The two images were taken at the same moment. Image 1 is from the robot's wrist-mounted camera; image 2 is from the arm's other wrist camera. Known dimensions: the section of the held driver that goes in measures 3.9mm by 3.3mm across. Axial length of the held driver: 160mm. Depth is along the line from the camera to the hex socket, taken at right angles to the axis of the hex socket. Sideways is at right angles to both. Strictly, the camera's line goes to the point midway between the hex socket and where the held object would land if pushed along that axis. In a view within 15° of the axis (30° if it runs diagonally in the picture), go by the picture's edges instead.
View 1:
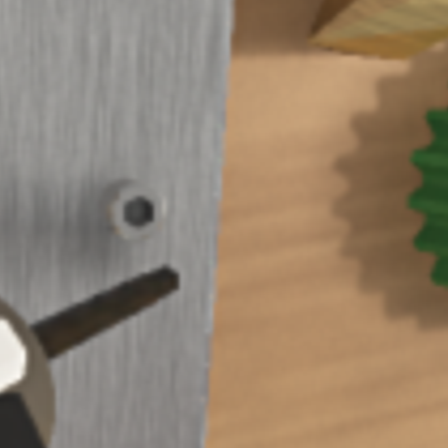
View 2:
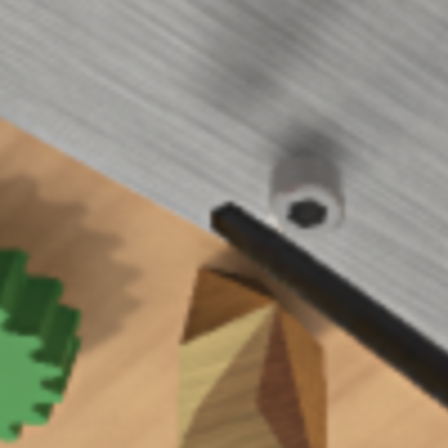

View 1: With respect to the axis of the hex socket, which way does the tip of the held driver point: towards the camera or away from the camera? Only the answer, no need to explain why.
away
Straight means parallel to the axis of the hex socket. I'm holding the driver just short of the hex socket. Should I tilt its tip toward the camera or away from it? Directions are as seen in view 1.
Toward the camera.
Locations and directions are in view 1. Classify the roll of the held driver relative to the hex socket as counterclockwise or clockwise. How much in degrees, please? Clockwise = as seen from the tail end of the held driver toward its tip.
Can't tell exactly from this view: somewhere between 25° clockwise and 7° counterclockwise. A closer look or another angle would help.
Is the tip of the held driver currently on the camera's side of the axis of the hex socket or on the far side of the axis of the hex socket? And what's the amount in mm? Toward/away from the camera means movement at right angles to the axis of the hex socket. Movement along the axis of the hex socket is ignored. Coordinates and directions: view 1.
far side, 6 mm
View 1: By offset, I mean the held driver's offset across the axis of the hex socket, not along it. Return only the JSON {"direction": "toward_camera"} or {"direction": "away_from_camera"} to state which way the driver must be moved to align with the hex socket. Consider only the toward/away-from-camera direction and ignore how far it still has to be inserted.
{"direction": "toward_camera"}
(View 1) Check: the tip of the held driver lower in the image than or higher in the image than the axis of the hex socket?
lower
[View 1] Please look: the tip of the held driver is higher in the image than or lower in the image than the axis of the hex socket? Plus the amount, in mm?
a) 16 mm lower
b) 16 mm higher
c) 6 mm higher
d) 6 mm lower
d
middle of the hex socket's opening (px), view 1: [138, 212]
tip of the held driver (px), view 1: [165, 280]
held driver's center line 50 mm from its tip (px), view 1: [50, 337]
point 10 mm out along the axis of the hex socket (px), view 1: [162, 224]
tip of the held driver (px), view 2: [227, 218]
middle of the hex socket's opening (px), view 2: [307, 213]
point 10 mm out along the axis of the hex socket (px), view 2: [309, 273]
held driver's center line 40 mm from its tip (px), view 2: [391, 338]
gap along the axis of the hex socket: 5 mm
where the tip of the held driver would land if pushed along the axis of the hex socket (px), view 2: [227, 190]
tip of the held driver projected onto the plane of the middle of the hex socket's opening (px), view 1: [154, 273]
